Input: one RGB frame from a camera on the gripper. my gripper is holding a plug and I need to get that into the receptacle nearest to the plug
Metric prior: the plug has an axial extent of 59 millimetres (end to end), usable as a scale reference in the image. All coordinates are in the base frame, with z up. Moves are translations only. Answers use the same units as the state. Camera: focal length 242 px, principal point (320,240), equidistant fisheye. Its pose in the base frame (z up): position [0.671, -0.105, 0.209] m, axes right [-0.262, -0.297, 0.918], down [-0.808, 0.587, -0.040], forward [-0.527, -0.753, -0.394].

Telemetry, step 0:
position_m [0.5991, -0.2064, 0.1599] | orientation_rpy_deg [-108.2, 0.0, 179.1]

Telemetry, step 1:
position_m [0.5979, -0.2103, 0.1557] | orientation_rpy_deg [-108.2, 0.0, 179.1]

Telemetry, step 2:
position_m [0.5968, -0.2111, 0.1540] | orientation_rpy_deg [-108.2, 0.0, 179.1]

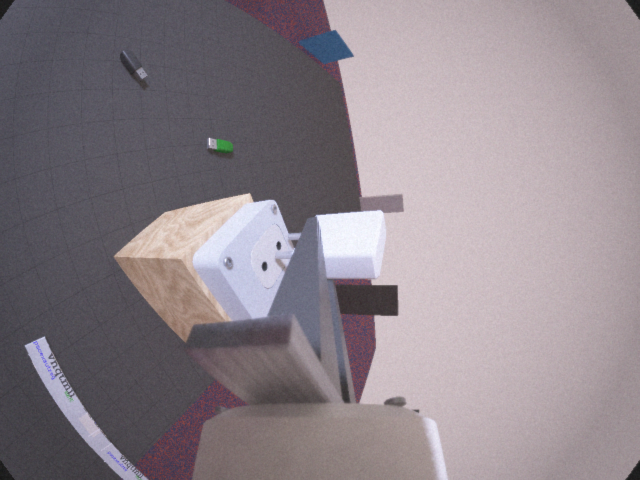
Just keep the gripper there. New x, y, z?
[0.5968, -0.2111, 0.1540]

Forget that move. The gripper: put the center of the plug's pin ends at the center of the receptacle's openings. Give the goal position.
[0.5975, -0.2005, 0.1516]
